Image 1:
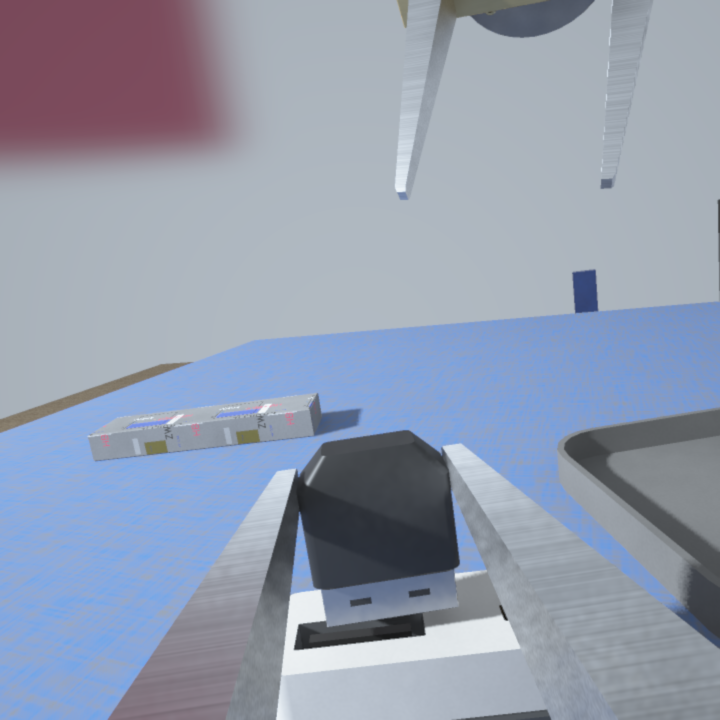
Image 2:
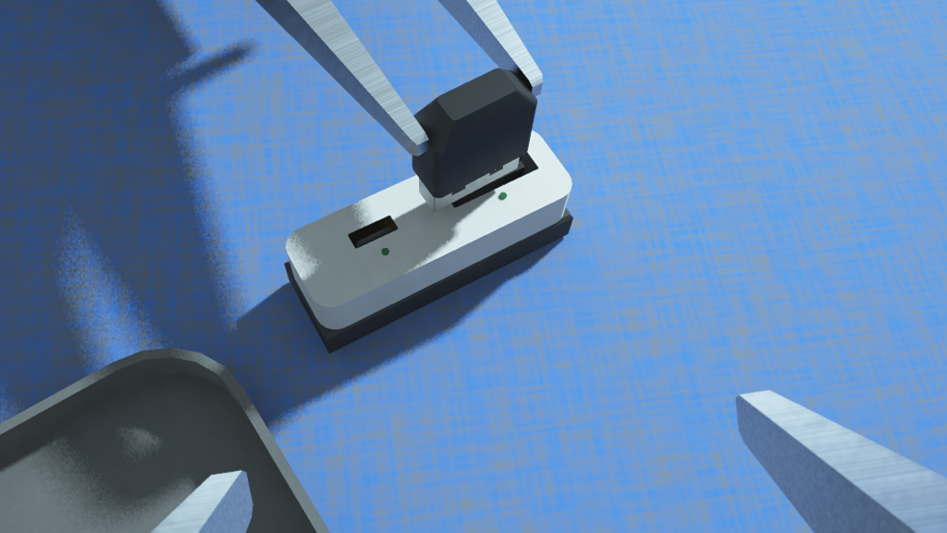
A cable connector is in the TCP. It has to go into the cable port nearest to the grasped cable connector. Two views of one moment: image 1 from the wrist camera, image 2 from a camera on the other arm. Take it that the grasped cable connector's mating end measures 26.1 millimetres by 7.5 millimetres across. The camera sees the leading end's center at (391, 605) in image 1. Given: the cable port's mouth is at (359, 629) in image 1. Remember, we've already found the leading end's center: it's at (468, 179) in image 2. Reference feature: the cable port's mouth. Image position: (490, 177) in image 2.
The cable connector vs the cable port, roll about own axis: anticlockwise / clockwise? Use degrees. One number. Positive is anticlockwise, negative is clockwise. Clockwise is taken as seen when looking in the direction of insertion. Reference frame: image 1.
3

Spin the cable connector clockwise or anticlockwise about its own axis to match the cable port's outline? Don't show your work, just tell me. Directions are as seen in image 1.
clockwise

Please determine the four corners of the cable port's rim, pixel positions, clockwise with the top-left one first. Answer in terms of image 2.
(439, 186), (524, 147), (539, 168), (454, 208)

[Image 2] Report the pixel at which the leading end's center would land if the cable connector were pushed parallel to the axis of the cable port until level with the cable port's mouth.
(467, 188)

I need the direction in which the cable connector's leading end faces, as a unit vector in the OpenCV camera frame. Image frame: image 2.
[-0.06, 0.46, 0.89]

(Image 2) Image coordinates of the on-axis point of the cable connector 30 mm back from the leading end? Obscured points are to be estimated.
(475, 107)

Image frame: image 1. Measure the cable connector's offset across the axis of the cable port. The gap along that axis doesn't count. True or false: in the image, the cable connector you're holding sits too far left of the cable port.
False

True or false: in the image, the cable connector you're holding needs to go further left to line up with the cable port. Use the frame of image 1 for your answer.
True

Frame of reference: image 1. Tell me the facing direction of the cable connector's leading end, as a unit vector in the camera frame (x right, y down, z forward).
[0.14, 0.97, 0.19]

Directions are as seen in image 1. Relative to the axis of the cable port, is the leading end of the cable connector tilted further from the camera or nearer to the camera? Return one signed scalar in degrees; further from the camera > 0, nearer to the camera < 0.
0

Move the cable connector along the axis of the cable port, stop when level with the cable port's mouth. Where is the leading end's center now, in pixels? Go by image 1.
(394, 624)

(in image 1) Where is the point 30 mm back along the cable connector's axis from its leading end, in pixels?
(370, 467)

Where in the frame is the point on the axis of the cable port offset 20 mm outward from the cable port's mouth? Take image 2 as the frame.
(496, 132)

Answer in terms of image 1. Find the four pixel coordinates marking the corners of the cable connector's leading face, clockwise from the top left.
(327, 603), (451, 584), (459, 607), (327, 628)

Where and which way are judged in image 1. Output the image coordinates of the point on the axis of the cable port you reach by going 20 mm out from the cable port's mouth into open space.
(344, 540)
